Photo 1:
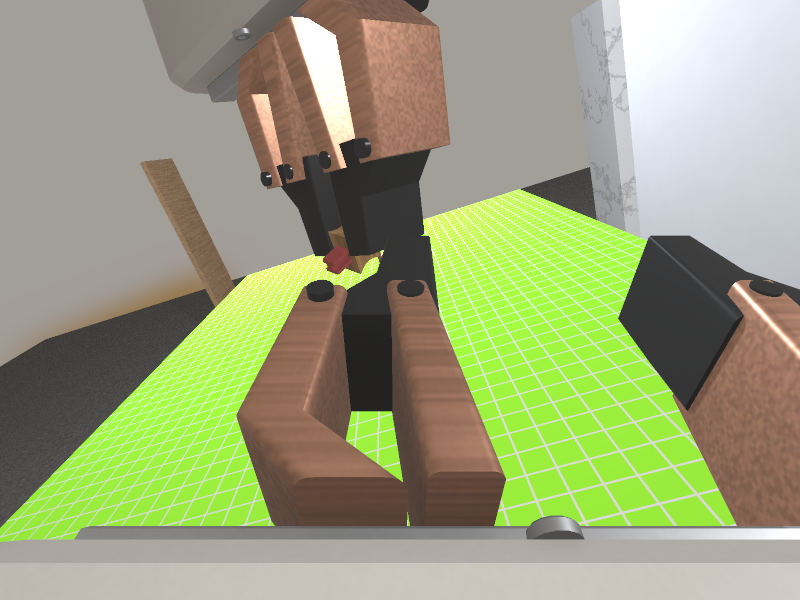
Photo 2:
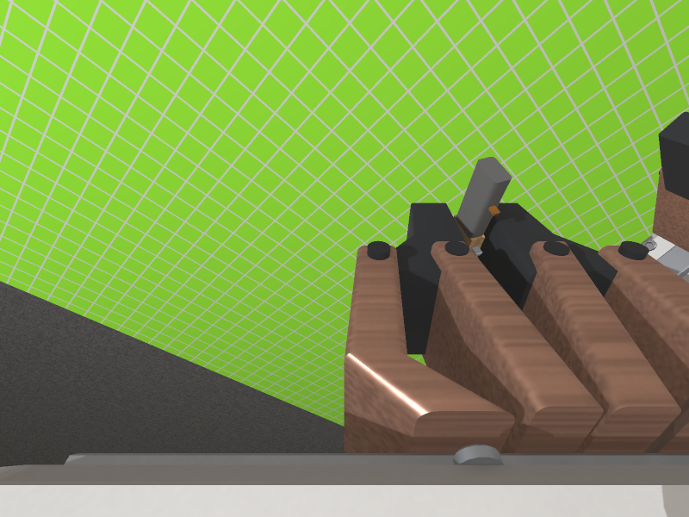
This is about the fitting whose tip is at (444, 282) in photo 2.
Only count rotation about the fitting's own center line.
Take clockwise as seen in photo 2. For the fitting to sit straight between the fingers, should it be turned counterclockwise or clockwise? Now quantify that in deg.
19° clockwise
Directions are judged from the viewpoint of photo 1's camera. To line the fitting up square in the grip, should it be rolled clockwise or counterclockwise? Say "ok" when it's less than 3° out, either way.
Counterclockwise
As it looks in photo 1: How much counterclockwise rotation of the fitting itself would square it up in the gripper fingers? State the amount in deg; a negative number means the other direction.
19
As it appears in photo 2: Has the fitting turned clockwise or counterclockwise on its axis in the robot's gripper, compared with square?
Counterclockwise
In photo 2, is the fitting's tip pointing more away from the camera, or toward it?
Away
